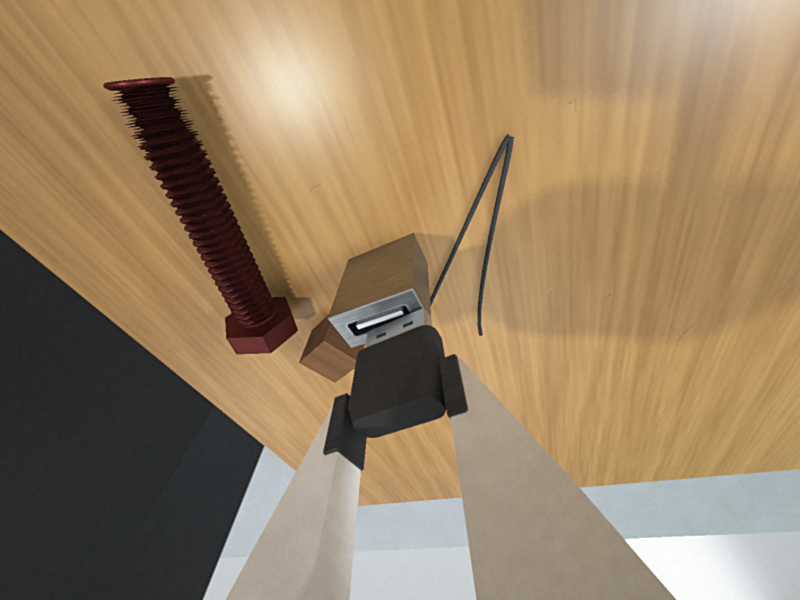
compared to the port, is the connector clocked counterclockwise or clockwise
counterclockwise

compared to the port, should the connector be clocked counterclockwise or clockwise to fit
clockwise

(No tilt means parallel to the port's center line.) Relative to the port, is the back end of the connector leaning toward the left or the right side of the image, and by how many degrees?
Toward the right side, 1.9 degrees

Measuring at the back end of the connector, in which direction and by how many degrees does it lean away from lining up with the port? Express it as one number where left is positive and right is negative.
-1.9°

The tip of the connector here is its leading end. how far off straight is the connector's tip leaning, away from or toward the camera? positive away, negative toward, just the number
+3.2°

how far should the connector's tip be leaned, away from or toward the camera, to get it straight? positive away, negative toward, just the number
-3.2°

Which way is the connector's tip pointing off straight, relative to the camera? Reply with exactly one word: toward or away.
away

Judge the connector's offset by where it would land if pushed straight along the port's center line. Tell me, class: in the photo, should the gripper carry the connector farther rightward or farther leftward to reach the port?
It should carry it farther leftward.

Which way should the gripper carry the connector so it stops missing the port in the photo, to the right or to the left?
It should carry it to the left.

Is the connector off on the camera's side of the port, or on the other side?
the camera's side

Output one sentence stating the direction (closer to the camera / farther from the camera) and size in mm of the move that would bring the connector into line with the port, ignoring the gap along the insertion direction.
Move it 1 mm farther from the camera.
